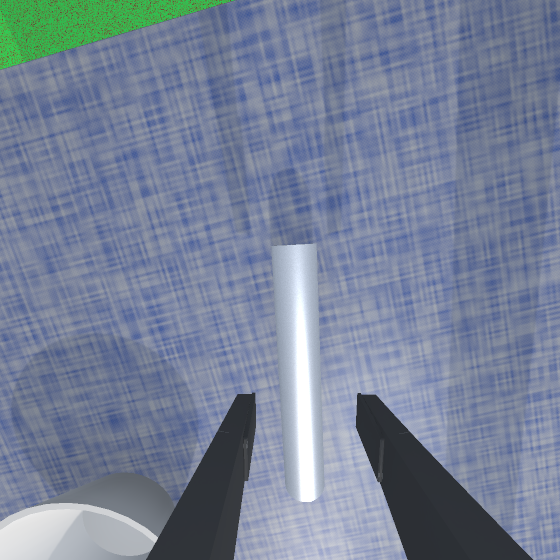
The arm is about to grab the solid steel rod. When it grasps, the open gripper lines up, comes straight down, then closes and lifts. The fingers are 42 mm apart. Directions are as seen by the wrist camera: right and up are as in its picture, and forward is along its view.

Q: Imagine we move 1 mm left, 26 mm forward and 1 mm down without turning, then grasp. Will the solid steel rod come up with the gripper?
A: No

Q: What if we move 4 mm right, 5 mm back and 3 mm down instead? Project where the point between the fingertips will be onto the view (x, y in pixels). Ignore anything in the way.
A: (316, 422)

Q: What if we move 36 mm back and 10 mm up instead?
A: (319, 440)

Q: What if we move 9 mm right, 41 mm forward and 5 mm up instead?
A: (314, 364)
